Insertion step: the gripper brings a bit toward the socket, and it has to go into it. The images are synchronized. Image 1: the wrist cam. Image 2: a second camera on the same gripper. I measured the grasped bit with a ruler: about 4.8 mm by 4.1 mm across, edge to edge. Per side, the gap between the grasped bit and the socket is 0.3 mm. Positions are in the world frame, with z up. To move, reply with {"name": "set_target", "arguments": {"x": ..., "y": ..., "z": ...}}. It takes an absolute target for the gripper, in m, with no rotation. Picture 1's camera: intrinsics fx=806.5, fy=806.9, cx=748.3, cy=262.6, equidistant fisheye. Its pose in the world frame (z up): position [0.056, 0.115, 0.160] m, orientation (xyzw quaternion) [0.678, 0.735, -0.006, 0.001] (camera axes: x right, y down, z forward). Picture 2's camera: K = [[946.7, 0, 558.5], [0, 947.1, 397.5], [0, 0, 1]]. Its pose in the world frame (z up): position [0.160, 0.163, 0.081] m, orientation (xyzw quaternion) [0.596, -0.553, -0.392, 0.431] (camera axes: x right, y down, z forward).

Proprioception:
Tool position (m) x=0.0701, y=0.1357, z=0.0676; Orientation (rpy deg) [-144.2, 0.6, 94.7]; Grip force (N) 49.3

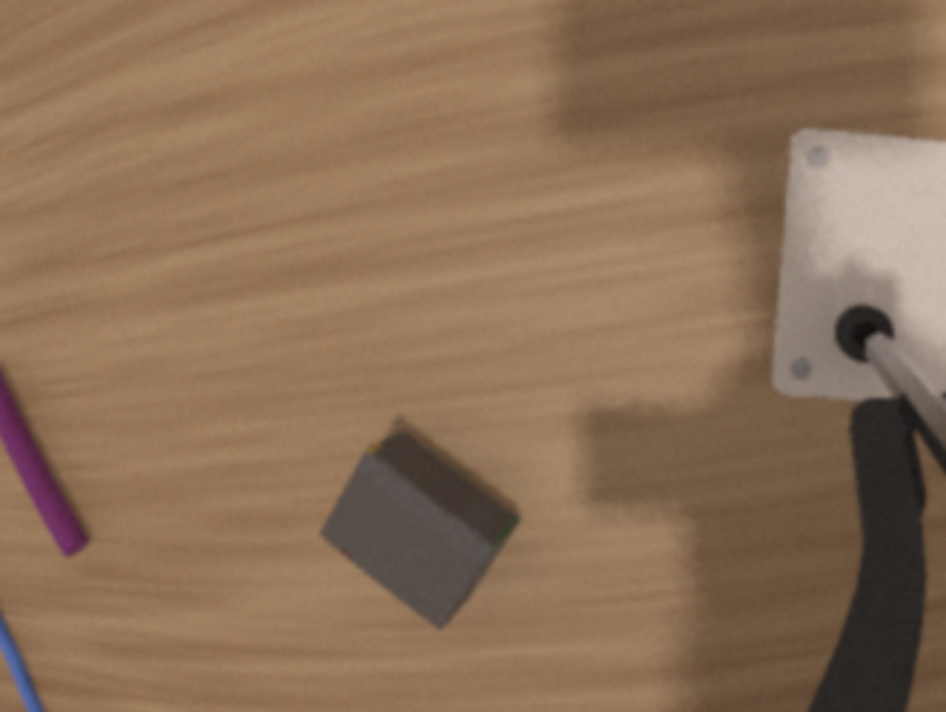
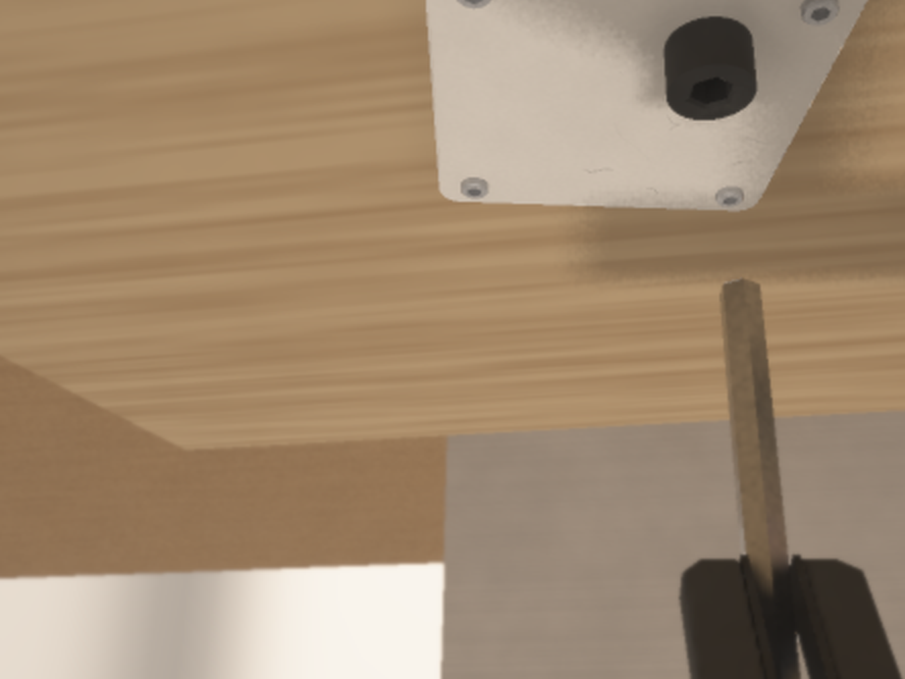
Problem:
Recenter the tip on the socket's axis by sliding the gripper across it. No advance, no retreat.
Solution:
{"name": "set_target", "arguments": {"x": 0.0701, "y": 0.1373, "z": 0.0676}}
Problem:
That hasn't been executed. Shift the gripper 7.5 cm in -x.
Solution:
{"name": "set_target", "arguments": {"x": -0.0049, "y": 0.1357, "z": 0.0676}}
